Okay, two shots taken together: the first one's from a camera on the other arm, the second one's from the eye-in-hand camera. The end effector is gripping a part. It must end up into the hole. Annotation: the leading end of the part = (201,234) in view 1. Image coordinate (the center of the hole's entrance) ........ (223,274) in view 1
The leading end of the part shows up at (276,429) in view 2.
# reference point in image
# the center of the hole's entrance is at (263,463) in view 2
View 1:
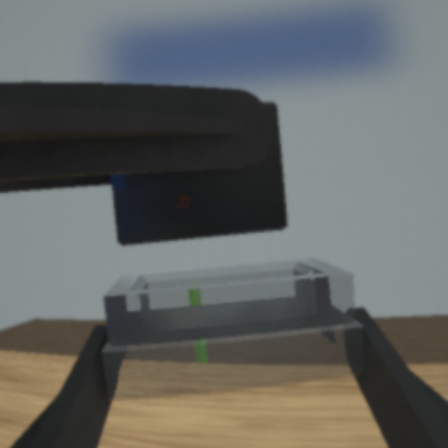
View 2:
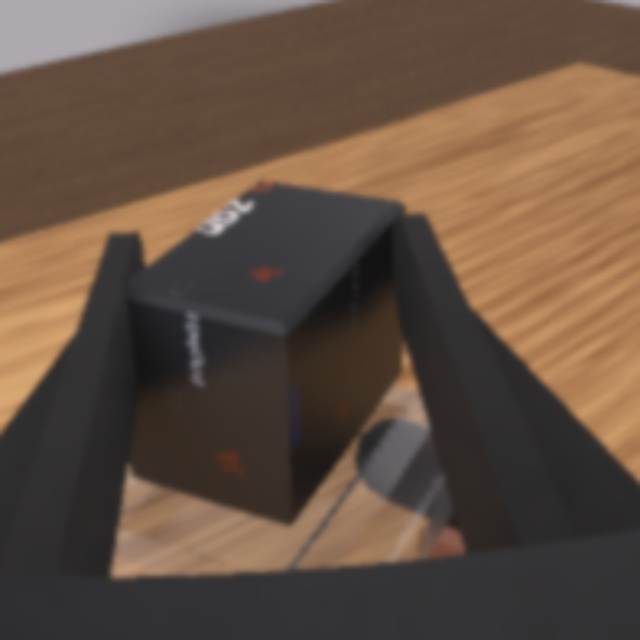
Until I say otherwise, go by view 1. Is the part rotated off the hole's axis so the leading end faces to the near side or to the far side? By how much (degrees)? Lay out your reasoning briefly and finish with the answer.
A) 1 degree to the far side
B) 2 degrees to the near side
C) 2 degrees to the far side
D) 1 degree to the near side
If it were straight, the part would be seen about 87° from end-on
It's seen about 85° from end-on
Its tail end leans 87 - 85 = 2° to the near side, so its leading end points to the far side
=> C

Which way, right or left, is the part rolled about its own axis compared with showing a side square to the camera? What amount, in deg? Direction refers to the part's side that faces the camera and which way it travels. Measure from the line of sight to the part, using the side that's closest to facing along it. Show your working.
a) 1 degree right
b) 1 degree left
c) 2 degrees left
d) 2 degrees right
Across its leading end, its midline runs from (126,241) to (275,226)
Square to the camera, that would run from (127,241) to (275,227)
So it's rolled about 2° right
=> d

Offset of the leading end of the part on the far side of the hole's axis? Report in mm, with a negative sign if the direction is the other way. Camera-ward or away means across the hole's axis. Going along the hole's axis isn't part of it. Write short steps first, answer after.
View 1: leading end at (201,234), hole at (223,274)
View 2: leading end at (276,429), hole at (263,463)
Let g be the gap along the axis, d the offset away from view 1's camera, and s the offset to the right in view 1
s ≈ -4.7 mm
In view 1 it looks 10.1 mm out along the axis: 0.99 g + 0.13 d = 10.1
In view 2 it looks 2.1 mm across the axis (right is positive): -0.84 d + 0.54 s = 2.1
Solving: g = 10.9 mm, d = -5.5 mm
=> -5.5

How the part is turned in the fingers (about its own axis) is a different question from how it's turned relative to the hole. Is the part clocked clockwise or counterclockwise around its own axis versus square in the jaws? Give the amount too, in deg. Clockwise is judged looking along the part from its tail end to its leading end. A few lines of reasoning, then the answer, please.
Across its leading end, its midline runs from (126,241) to (275,226)
Square in the fingers, that would run from (132,244) to (260,225)
So it's rolled about 28° clockwise
=> 28 degrees clockwise
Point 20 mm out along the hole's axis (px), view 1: (217,195)
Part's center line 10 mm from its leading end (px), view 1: (197,193)
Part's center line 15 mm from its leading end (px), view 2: (273,338)
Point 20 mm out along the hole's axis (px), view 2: (255,350)
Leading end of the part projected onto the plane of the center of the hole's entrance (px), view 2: (280,489)
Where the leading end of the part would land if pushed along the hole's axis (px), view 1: (205,278)
